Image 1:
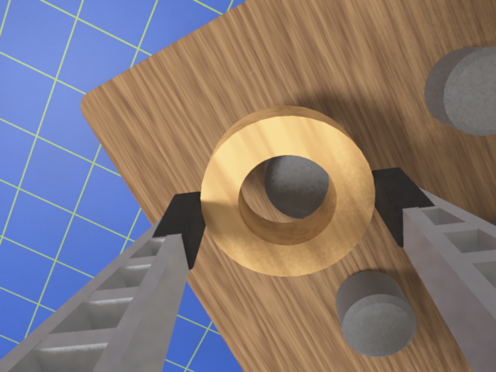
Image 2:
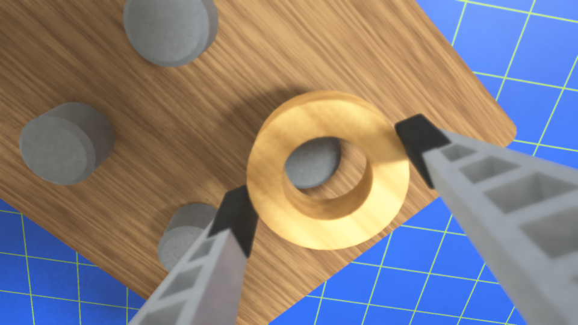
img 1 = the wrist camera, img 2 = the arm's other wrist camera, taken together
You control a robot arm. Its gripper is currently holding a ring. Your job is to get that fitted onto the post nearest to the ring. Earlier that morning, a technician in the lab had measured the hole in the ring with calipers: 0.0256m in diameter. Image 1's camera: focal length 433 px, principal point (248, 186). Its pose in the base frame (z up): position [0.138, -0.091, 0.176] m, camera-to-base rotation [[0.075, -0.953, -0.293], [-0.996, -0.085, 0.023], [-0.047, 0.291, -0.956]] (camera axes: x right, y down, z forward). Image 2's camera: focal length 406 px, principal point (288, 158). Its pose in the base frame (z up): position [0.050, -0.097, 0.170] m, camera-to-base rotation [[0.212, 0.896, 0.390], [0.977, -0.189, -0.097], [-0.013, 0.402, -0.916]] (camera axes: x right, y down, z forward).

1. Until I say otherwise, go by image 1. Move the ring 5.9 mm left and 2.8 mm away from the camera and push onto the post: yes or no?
No. That move goes the wrong way. Swing the ring's back end 4 deg towards the camera, pivoting on its leading end. Move the ring 5.9 mm right and 2.8 mm away from the camera. Then guide it straight on.
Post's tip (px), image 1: (305, 183)
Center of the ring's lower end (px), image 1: (284, 182)
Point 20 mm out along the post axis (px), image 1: (311, 205)
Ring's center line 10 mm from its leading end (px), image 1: (286, 195)
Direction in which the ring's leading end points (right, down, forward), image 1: [0.03, -0.36, 0.93]
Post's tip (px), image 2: (303, 157)
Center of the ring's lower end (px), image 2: (325, 162)
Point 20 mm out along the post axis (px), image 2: (305, 186)
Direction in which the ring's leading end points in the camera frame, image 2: [0.04, -0.34, 0.94]
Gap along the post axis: 4.7 mm
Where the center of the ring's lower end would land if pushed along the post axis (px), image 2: (323, 156)
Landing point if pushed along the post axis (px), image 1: (284, 178)
